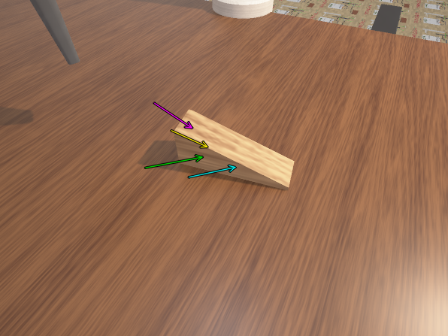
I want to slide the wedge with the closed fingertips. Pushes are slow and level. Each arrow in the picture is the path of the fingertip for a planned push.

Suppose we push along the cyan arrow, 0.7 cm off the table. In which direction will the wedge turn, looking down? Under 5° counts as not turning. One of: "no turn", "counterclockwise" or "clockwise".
counterclockwise
